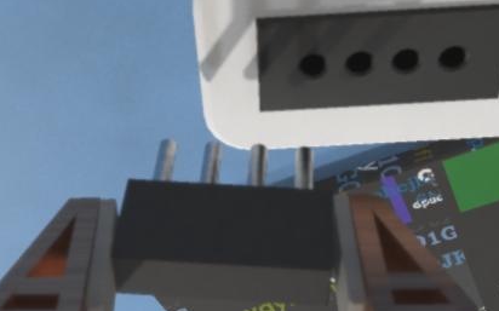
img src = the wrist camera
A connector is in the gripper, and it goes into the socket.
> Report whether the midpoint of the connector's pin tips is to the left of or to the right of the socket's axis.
Left
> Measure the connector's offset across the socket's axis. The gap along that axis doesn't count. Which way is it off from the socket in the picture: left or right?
Left
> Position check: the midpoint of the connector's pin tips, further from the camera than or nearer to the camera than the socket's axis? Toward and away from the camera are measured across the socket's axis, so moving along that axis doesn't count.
Further
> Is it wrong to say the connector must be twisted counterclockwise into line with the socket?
No
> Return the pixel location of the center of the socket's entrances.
(383, 62)
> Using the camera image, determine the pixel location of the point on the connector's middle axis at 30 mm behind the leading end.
(220, 280)
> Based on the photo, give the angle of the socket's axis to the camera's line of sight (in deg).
37°
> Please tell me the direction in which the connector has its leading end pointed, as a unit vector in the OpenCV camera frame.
[0.07, -0.74, 0.67]
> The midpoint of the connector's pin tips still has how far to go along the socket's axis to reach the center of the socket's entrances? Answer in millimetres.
7.5 mm
